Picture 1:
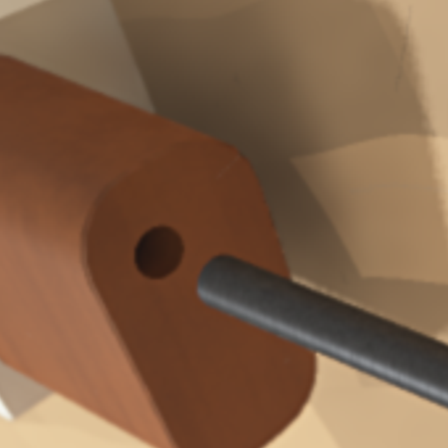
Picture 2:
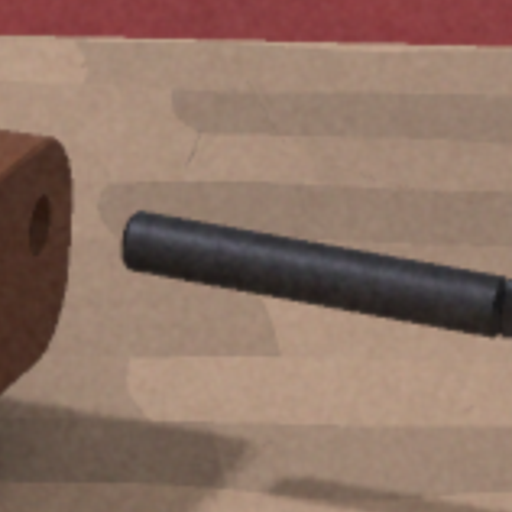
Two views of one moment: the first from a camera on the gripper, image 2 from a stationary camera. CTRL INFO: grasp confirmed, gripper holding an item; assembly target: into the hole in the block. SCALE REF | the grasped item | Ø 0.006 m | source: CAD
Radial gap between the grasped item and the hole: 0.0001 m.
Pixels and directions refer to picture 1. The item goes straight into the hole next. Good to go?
Yes. It's lined up and straight, so slide it straight in.
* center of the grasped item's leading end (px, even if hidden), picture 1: [216, 279]
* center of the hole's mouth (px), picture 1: [159, 252]
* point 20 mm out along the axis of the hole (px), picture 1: [289, 313]
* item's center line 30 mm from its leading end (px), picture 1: [436, 371]
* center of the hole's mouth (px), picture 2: [39, 225]
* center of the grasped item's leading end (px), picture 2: [128, 239]
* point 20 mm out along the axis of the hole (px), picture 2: [238, 255]
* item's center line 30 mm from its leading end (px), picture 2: [434, 295]
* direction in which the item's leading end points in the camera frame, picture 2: [-0.87, -0.16, 0.46]
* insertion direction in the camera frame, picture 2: [-0.87, -0.14, 0.48]
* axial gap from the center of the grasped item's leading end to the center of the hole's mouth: 9.1 mm
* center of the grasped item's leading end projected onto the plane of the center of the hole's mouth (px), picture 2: [39, 225]
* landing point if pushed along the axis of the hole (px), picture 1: [159, 252]

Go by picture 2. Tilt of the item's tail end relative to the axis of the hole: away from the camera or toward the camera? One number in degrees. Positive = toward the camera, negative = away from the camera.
-1
